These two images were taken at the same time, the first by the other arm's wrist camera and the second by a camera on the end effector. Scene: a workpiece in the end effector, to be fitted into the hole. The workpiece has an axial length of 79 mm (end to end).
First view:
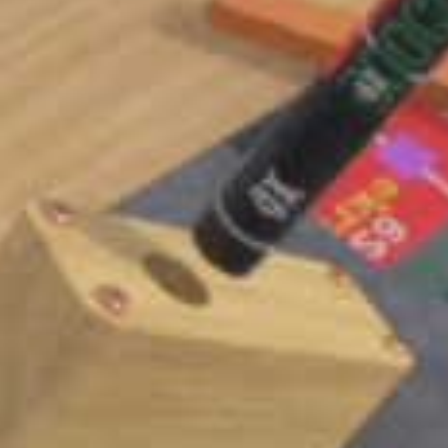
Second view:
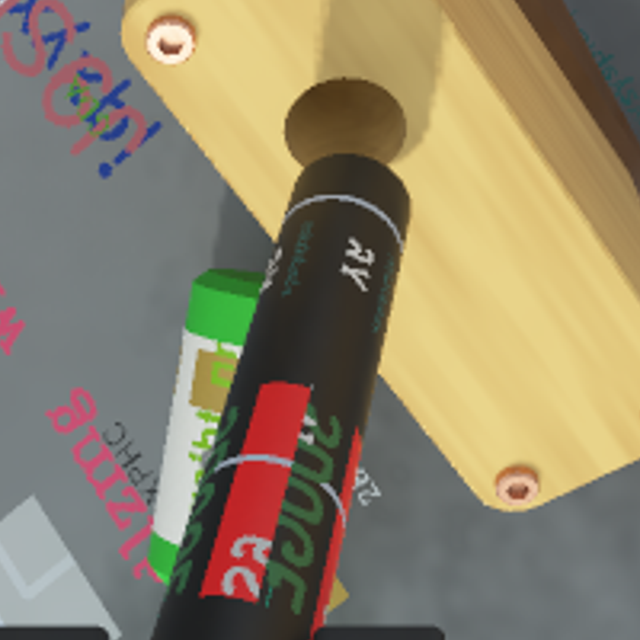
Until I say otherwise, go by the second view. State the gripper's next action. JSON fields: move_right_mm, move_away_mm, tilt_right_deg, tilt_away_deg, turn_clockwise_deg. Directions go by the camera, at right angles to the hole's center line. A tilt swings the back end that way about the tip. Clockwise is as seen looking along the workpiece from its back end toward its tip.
{"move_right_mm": 0.1, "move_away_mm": -3.5, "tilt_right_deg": 12, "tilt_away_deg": 1, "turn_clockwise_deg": 0}
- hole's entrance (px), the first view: (176, 279)
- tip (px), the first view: (223, 248)
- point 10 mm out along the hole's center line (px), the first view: (208, 235)
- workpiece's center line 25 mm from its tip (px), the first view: (311, 146)
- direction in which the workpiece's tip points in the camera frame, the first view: [-0.58, 0.59, 0.56]
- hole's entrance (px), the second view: (345, 130)
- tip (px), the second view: (351, 203)
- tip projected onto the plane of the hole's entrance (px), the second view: (346, 156)
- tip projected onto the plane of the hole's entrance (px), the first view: (193, 288)

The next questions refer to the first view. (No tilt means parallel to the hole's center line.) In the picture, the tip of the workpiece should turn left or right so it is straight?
right

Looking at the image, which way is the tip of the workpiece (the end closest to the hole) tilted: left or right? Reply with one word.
left

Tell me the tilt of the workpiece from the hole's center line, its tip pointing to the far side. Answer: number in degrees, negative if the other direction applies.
11

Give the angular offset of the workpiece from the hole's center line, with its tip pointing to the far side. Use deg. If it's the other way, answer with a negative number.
11
